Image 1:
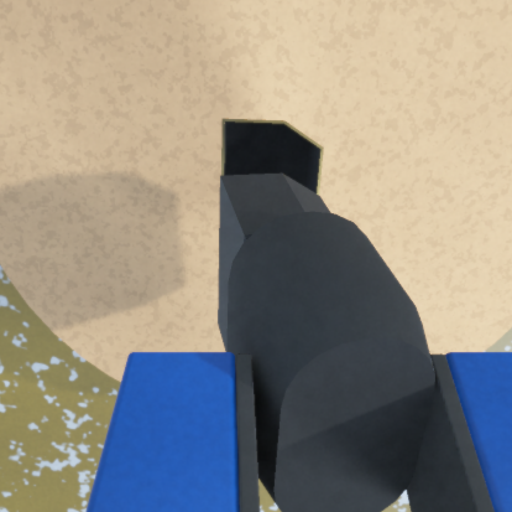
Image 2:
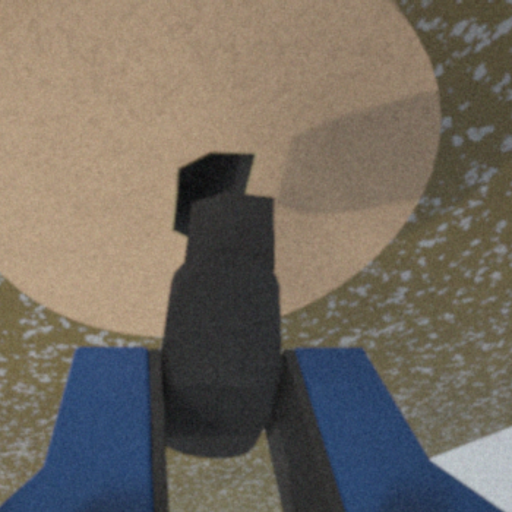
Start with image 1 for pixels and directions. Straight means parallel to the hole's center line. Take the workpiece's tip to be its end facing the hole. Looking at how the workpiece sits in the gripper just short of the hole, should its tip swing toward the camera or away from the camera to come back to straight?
Its tip should swing 4° away from the camera.
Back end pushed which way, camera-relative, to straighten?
Toward the camera.
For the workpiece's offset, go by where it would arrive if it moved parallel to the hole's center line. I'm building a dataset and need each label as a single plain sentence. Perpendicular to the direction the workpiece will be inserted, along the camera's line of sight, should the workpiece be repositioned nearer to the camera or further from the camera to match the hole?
It should be repositioned nearer to the camera.
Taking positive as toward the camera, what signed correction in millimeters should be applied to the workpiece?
+2 mm
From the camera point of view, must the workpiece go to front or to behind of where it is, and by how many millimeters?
To front, 2 mm
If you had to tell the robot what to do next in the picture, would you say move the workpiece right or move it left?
I'd say move it right.
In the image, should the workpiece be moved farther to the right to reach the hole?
Yes
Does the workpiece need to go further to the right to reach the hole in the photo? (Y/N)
Y
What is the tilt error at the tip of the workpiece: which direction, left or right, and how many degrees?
Left, 10°
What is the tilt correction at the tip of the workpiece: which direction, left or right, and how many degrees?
Right, 10°
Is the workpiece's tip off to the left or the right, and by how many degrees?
The left, 10°
